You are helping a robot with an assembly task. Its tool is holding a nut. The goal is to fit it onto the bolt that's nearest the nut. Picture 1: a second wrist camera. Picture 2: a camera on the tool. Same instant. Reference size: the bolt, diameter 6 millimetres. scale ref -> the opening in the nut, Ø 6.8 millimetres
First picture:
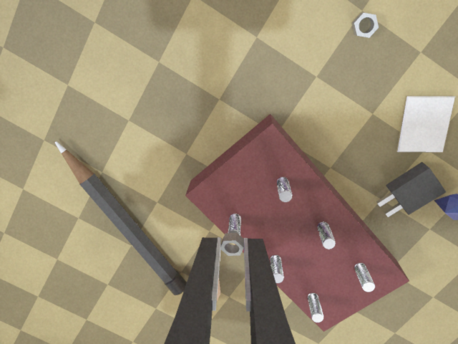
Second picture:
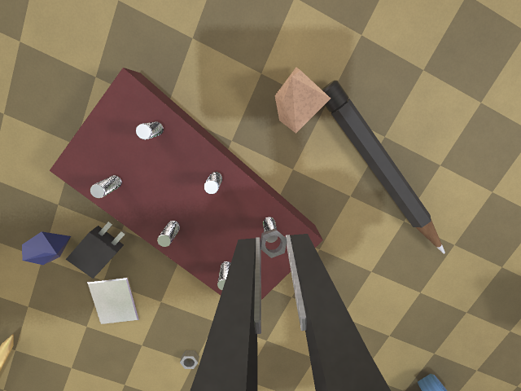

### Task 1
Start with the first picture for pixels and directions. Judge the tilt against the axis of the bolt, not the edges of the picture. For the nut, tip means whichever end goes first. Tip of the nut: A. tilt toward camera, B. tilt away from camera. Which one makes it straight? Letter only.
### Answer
B

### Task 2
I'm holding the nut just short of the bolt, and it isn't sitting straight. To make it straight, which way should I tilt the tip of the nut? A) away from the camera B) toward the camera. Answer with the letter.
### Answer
A
